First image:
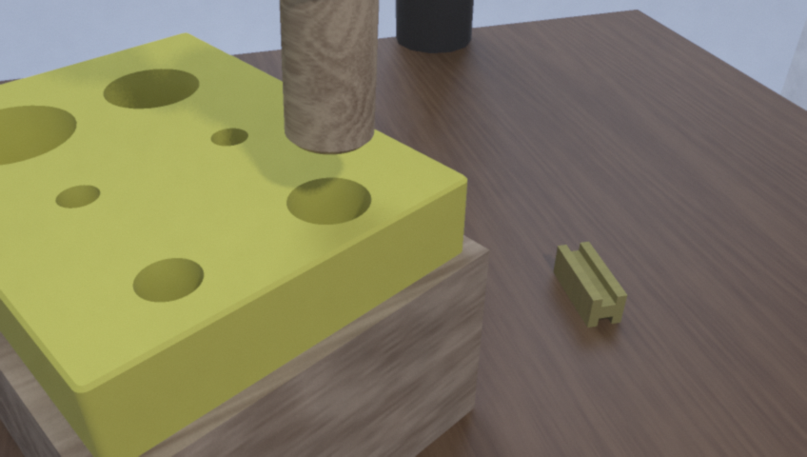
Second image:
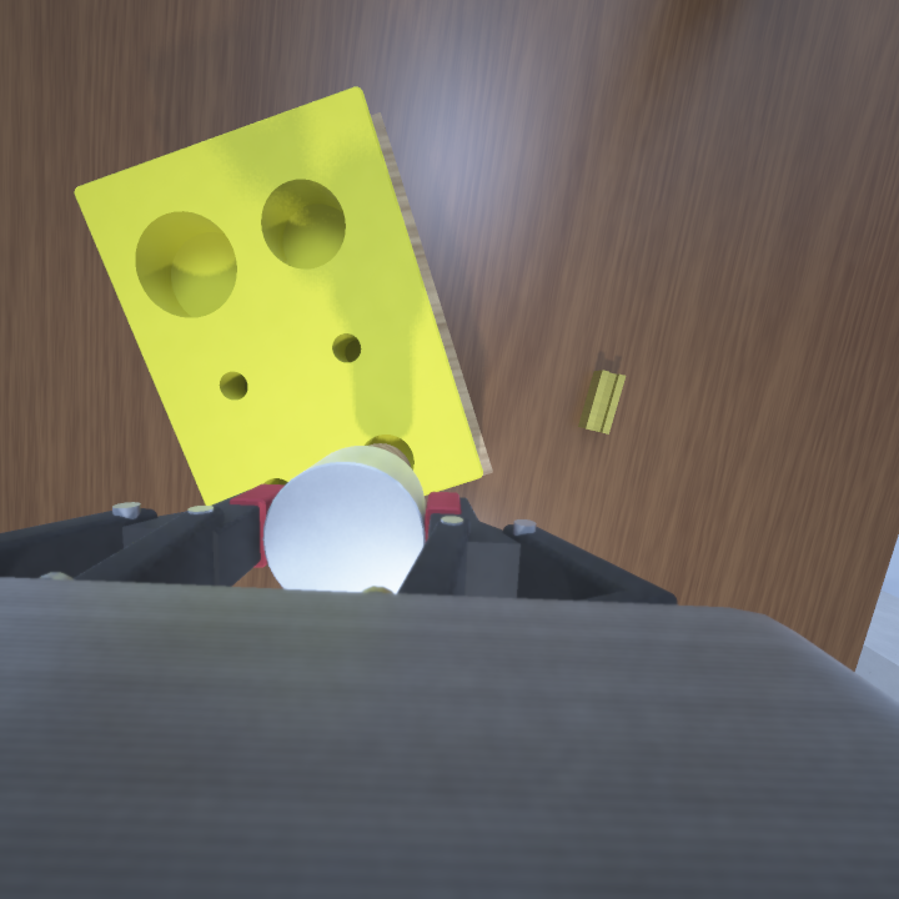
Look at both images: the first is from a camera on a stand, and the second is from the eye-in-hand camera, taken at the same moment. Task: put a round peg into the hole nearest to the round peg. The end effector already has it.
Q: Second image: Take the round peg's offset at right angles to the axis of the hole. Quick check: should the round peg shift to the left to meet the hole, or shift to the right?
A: It should shift to the left.

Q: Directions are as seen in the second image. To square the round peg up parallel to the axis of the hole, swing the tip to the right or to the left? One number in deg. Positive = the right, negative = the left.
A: +3

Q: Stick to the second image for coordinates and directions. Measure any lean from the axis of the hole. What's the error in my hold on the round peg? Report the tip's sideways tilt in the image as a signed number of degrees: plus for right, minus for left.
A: -3°

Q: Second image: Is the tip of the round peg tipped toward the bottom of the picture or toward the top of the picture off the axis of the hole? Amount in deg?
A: 0°
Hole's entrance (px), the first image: (329, 200)
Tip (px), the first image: (329, 136)
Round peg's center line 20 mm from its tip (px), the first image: (329, 74)
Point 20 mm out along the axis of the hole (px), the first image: (325, 145)
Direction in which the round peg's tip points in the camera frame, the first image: [-0.06, 0.82, 0.57]
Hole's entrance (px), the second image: (386, 462)
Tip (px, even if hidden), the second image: (381, 473)
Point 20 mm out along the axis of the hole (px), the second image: (379, 469)
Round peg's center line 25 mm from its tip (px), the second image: (373, 487)
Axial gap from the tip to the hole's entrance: 23.6 mm
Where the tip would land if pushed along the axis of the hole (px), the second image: (388, 464)
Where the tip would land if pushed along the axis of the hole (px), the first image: (333, 200)

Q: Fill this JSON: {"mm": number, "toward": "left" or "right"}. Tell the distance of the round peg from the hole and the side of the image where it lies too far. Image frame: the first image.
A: {"mm": 1.3, "toward": "right"}

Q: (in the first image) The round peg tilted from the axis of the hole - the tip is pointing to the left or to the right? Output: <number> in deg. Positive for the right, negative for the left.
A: -3
